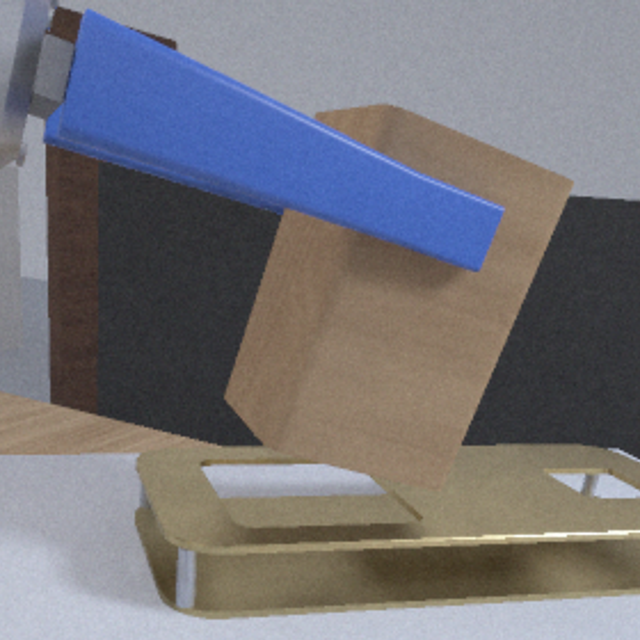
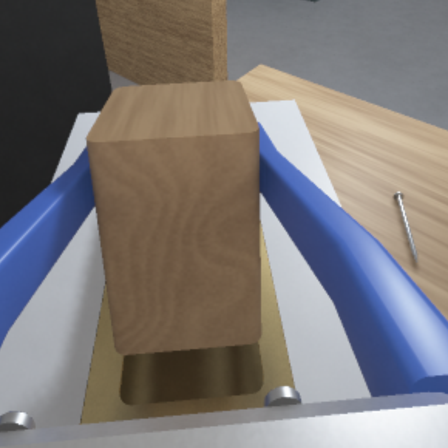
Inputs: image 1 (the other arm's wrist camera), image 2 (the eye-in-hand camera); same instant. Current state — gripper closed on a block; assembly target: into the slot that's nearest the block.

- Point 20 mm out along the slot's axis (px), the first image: (311, 424)
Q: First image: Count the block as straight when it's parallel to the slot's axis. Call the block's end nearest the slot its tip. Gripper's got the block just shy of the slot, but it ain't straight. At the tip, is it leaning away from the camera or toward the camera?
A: Toward
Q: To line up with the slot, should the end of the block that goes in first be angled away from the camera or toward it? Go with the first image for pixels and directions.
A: away
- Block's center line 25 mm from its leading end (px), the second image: (185, 238)
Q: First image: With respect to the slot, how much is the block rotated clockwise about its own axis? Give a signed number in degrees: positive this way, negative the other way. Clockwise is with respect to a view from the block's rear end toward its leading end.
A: 0.0
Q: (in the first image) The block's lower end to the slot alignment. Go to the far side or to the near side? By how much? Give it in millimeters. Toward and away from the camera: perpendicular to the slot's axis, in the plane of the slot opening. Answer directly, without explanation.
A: 1.9 mm to the near side
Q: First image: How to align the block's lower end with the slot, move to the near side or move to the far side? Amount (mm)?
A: 1.9 mm to the near side
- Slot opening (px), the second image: (191, 320)
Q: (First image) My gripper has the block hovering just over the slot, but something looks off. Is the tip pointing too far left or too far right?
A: Too far left.
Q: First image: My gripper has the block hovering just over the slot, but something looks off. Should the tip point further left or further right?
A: Further right.
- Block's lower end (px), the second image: (188, 288)
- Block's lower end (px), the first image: (326, 441)
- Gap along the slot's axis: 14.8 mm
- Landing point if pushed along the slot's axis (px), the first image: (320, 488)
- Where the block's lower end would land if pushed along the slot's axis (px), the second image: (190, 308)
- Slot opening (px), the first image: (304, 488)
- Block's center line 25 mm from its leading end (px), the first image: (356, 360)
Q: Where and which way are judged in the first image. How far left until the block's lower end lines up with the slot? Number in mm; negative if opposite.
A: 5.0
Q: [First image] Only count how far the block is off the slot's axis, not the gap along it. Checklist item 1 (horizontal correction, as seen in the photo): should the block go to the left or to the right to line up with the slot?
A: Left
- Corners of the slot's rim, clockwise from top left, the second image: (133, 266), (245, 257), (266, 392), (117, 406)
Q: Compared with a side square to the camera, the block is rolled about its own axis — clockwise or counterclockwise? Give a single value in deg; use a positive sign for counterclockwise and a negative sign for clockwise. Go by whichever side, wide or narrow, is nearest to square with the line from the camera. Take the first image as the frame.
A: 25.1
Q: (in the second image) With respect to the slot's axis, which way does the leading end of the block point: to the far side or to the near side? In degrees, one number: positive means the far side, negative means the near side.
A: -14.1
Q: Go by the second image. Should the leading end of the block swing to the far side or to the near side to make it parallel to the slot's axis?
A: Far side
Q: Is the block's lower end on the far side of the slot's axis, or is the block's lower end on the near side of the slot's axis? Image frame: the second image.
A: Far side
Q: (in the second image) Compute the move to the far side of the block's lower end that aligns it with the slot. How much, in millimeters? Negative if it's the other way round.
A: -5.3
